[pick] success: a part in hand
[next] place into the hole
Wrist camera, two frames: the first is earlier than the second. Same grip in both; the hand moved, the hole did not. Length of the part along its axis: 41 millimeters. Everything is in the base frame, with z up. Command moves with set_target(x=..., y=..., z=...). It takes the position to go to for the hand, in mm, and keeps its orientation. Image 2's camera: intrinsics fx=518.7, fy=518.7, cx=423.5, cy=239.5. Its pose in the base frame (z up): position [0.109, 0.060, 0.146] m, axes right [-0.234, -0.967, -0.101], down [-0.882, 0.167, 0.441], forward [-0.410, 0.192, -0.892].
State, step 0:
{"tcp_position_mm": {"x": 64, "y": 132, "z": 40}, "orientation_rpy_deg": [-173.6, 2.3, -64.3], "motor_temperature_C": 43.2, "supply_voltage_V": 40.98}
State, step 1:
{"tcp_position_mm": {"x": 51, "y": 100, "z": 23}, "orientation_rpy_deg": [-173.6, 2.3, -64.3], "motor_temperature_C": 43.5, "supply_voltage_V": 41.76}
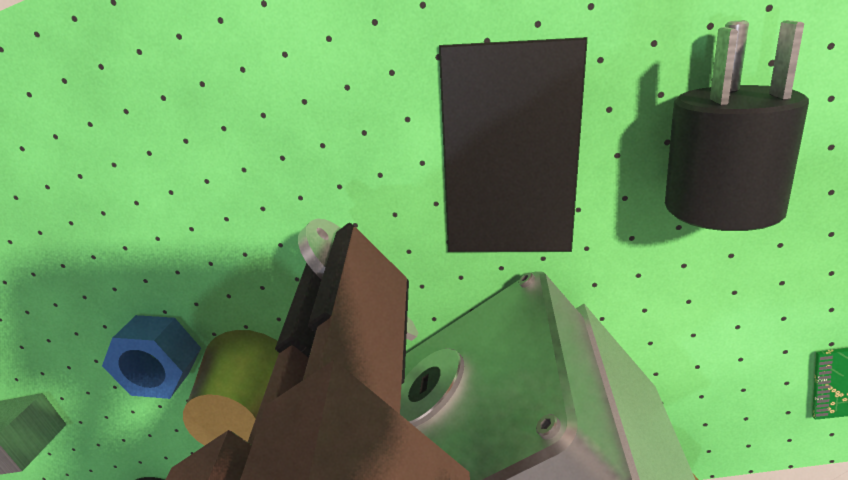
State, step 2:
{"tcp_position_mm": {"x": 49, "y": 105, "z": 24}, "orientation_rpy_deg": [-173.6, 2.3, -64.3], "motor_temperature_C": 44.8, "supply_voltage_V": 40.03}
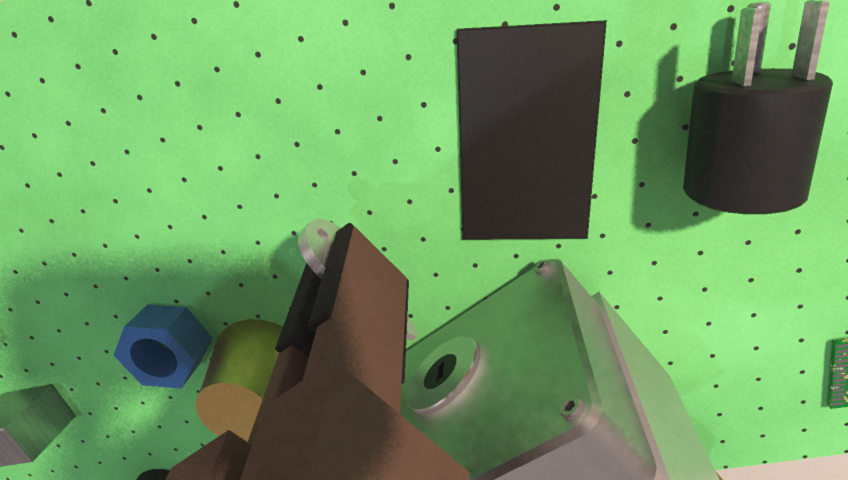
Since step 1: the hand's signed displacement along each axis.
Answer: {"x": -2, "y": 5, "z": 1}
